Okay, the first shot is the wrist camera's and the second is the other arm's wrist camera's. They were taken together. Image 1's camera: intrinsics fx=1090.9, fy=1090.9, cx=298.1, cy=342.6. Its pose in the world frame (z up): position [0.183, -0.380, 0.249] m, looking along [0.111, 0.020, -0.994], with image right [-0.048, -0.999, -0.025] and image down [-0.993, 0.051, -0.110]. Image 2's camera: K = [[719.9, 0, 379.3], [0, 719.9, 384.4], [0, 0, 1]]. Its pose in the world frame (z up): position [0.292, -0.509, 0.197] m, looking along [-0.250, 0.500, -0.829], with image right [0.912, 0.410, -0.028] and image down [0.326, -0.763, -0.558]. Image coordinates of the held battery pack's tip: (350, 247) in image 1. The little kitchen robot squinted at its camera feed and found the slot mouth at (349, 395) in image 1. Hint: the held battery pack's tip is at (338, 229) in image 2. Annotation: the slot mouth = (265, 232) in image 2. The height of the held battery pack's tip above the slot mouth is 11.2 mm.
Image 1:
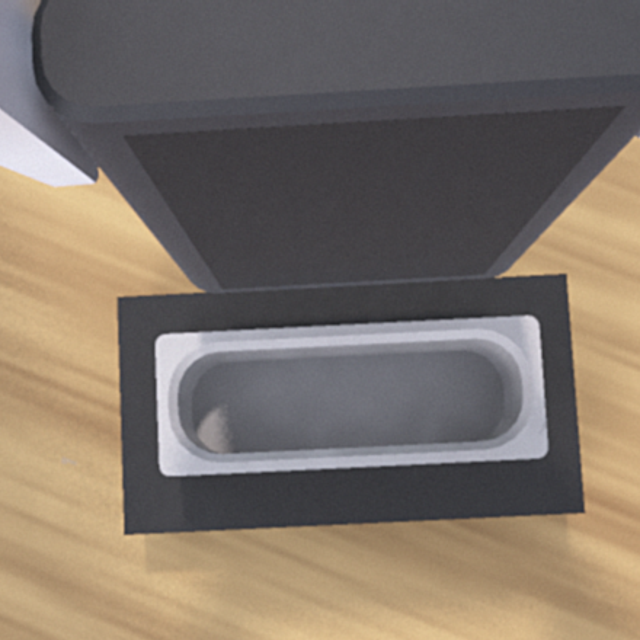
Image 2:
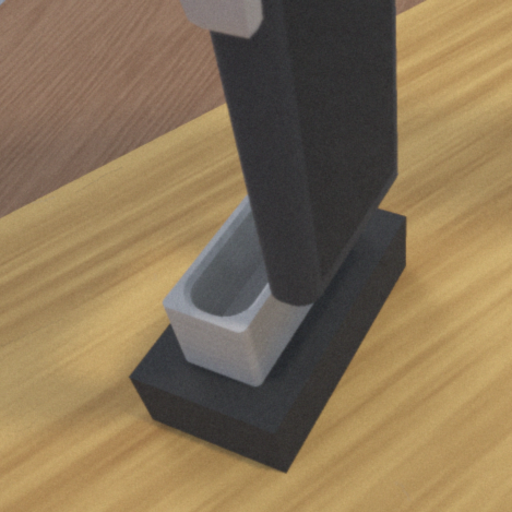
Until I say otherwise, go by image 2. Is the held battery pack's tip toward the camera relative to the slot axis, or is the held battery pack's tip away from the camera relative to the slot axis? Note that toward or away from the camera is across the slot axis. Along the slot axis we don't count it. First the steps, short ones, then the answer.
Bottom at (338, 229), slot at (265, 232)
Gap along the axis ≈ 11.2 mm
Pushed straight in, it lands at (341, 259)
Its miss has a component of 37.9 px toward the camera
Scale that way ≈ 2.51 px/mm
Offset = 37.9 / 2.51 = 15.1 mm
Answer: Toward

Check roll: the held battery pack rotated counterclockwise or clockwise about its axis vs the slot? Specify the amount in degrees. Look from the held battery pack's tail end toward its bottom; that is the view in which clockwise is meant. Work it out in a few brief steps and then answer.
Across its bottom, its midline runs from (319, 224) to (357, 235)
Matched to the slot, that would run from (319, 224) to (357, 235)
So it's rolled about 0°
Answer: 0°

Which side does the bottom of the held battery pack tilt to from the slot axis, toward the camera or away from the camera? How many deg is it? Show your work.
Bottom at (338, 229)
50 mm back along its center line: (319, 53)
If it were straight, that would be at (320, 54)
The difference has a component of 1.0 px away from the camera
At about 2.73 px/mm, that's 1.0 / 2.73 = 0.4 mm
Its tail end leans asin(0.4 / 50) = 0° that way
Answer: 0°

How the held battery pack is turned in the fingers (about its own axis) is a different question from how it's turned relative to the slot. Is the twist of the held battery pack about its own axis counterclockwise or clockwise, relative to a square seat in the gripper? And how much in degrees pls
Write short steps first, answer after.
Across its bottom, its midline runs from (319, 224) to (357, 235)
Square in the fingers, that would run from (318, 224) to (357, 235)
So it's rolled about 1° clockwise
Answer: 1° clockwise

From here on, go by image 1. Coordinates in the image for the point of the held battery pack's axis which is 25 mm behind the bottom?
(352, 216)

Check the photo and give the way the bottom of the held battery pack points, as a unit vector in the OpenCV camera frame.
[0.03, 0.10, 0.99]

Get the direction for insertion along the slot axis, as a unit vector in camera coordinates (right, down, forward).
[0.03, 0.11, 0.99]

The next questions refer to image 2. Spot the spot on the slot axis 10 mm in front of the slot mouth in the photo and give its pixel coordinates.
(259, 205)

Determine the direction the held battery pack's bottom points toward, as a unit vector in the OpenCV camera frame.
[0.03, 0.56, 0.83]

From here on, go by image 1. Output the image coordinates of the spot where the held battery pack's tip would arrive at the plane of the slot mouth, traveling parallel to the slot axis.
(348, 259)

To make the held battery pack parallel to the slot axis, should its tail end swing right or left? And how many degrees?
0°
